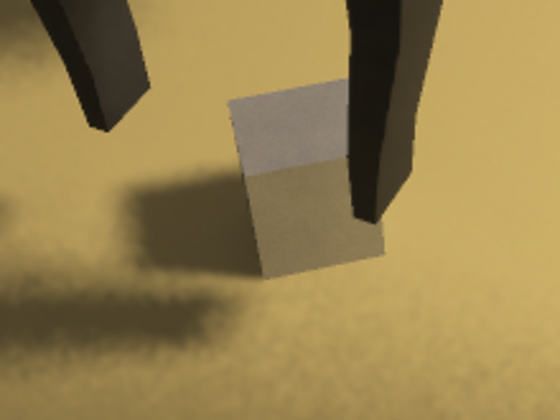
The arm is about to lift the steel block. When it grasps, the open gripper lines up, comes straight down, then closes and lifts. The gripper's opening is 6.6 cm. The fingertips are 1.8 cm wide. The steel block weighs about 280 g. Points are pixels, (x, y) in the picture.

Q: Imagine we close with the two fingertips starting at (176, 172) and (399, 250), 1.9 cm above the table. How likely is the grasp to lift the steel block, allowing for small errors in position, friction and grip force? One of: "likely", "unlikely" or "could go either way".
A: unlikely
